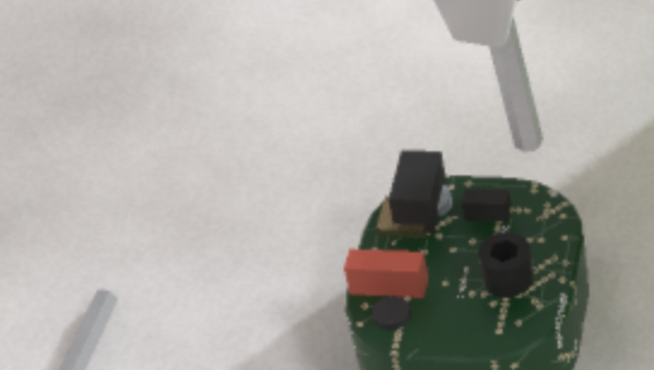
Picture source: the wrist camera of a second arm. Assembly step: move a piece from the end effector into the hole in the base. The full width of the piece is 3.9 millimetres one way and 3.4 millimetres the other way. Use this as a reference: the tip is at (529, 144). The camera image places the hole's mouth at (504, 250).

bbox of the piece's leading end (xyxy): [515, 134, 543, 153]
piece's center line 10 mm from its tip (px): (514, 85)
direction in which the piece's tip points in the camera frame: [0.17, 0.70, 0.69]
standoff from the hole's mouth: 21 mm
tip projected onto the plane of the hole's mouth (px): (543, 251)
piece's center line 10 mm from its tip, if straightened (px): (521, 87)

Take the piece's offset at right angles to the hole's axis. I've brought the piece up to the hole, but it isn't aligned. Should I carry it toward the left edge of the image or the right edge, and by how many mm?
The left edge, 5 mm

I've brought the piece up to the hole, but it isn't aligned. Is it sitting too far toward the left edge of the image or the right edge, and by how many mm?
The right edge, 5 mm

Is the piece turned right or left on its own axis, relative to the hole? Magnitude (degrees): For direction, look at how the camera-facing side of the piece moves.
Hard to tell from this view: somewhere between 12.0° left and 16.0° right. I'd look again from closer, or from another side.

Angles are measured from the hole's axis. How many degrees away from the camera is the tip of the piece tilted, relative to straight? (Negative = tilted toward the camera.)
-4.0°

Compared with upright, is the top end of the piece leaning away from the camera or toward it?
away

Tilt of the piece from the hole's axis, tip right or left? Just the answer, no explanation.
right
